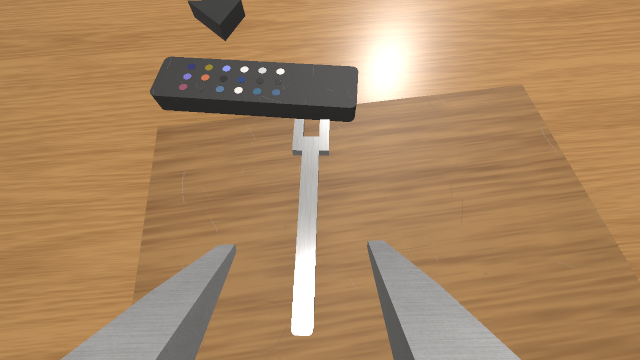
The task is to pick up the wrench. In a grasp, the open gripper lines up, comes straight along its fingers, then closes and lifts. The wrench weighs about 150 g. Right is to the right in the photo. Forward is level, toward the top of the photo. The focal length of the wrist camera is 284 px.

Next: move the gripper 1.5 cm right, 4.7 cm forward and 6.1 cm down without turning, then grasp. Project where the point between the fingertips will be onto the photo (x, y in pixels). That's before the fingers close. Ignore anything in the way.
[330, 200]

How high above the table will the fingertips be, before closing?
0.8 cm

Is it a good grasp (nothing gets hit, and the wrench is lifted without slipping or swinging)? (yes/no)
no

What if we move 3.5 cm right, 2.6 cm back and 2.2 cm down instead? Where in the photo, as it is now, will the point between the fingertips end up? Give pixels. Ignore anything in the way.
[376, 309]

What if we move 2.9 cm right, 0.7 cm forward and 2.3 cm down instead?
[358, 242]

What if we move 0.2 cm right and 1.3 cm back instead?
[304, 274]

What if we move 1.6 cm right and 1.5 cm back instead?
[336, 280]

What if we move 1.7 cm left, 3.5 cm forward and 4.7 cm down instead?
[282, 209]

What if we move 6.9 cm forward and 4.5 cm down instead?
[309, 162]

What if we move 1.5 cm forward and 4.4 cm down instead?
[307, 237]
